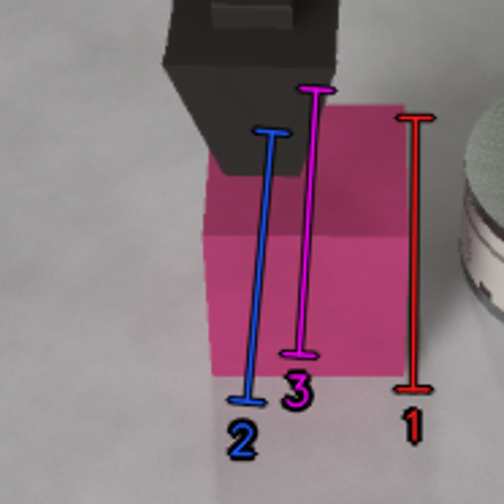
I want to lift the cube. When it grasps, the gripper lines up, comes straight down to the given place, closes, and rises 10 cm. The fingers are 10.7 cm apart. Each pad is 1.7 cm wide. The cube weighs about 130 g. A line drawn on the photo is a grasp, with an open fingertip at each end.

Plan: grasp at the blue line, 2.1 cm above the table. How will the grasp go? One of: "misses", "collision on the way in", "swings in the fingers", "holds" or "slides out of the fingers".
holds
